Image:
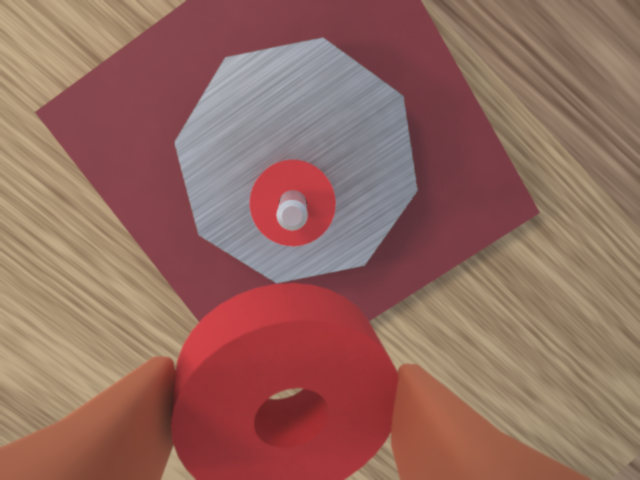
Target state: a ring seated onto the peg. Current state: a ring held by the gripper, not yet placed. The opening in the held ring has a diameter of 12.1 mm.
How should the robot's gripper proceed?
Swing the ring's rear end 10 deg left and 11 deg up in the image, pivoting on its leading end. Shift the ring 0.1 cm right and 1.3 cm up in the image. Then push it straight on.
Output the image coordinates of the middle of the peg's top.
(292, 216)
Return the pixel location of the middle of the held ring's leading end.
(281, 372)
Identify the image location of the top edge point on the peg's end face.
(292, 206)
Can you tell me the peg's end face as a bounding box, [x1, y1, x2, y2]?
[282, 206, 302, 226]
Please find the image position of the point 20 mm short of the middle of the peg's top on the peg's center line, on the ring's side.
(291, 226)
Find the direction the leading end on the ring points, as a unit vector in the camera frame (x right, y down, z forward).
[-0.22, -0.40, 0.89]
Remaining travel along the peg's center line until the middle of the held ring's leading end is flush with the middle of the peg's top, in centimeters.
Can't tell exactly from nearly end-on: roughly 8.3 to 10.1 cm. A side view would help.
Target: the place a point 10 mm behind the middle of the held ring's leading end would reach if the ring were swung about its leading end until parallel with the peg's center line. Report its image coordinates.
(279, 402)
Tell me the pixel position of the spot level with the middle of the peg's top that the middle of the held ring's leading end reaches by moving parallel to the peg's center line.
(289, 251)
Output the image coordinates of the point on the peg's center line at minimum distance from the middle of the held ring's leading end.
(286, 302)
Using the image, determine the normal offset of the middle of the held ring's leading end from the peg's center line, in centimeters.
1.3 cm
